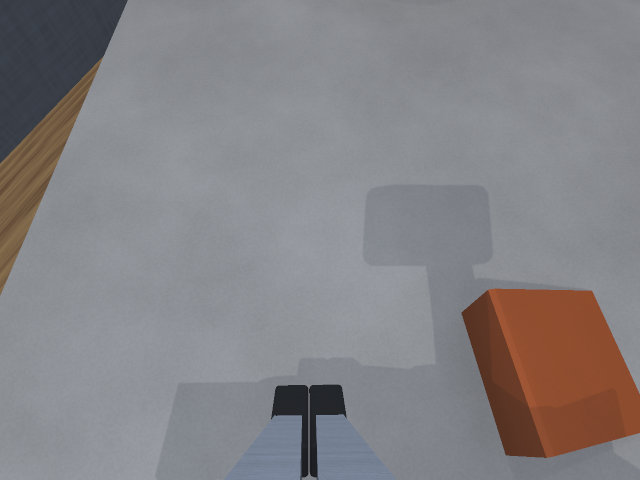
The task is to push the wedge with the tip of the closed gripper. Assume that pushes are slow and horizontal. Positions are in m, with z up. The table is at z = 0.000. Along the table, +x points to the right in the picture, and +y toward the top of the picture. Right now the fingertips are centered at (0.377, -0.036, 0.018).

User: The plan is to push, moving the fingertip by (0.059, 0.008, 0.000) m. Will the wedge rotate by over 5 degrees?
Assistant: No

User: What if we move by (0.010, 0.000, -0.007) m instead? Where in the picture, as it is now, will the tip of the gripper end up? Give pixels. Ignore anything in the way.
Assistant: (347, 398)

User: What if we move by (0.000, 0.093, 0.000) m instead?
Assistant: (311, 118)

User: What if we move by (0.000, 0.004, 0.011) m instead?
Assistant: (309, 376)
